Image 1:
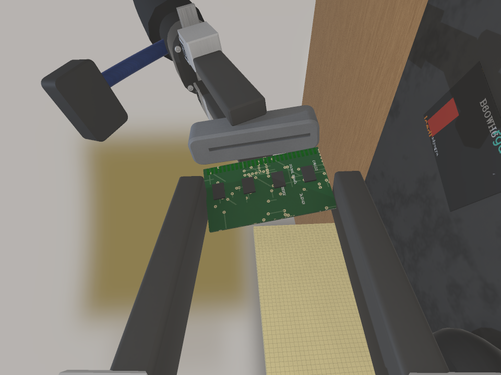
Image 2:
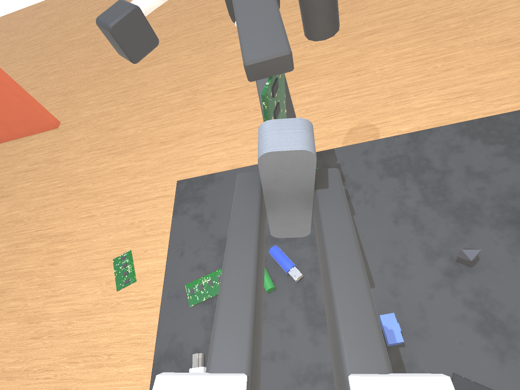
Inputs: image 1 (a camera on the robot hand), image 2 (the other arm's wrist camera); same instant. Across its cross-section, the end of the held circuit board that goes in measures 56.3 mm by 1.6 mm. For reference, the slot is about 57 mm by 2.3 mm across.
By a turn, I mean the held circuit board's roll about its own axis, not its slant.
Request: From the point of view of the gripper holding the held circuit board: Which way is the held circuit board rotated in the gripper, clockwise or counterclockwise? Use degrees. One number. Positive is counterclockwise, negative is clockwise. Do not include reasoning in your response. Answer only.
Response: 3
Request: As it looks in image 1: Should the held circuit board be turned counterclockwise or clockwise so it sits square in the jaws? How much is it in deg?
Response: Clockwise, 3°
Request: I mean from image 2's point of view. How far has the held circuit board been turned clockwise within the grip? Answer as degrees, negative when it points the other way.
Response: 3
